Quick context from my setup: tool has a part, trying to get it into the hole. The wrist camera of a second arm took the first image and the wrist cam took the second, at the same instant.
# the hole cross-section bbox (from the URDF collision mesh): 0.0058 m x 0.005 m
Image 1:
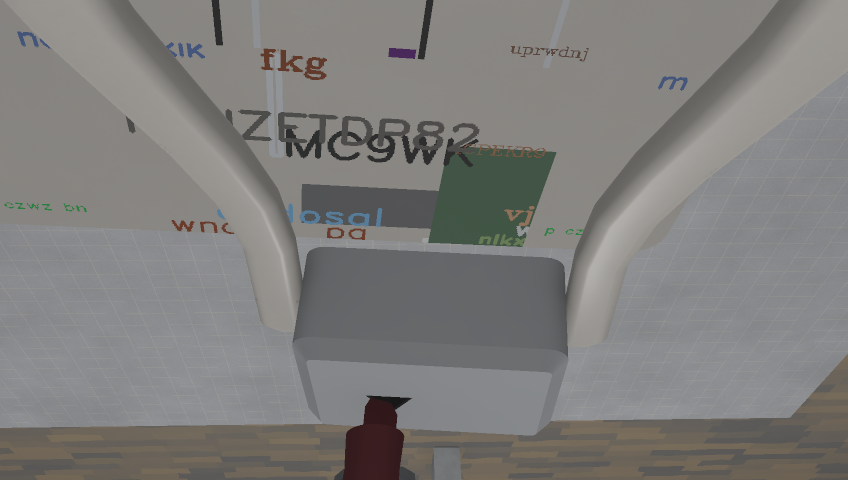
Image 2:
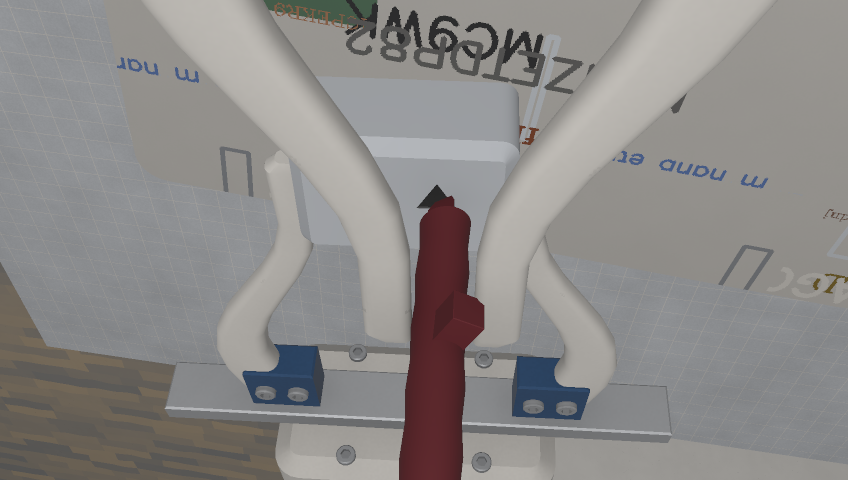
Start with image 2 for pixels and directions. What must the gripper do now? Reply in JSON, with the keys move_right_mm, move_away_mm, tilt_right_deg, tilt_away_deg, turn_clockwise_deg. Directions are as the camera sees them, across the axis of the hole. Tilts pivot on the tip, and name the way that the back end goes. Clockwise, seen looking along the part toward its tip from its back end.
{"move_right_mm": -1.5, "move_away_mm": 0.0, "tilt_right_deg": 0, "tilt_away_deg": 0, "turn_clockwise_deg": -27}
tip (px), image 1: x=378, y=402
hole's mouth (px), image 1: x=389, y=402
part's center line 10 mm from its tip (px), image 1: x=371, y=473
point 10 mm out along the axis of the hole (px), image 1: x=383, y=472
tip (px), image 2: x=446, y=202
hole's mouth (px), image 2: x=436, y=200
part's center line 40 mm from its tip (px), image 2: x=432, y=429
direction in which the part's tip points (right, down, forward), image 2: [0.06, -0.75, 0.66]
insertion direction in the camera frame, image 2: [0.06, -0.75, 0.66]
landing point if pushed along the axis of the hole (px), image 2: x=446, y=201
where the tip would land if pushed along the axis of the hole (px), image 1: x=378, y=401
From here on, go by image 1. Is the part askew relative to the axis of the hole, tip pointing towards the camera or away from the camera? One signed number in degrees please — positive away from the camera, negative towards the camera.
0
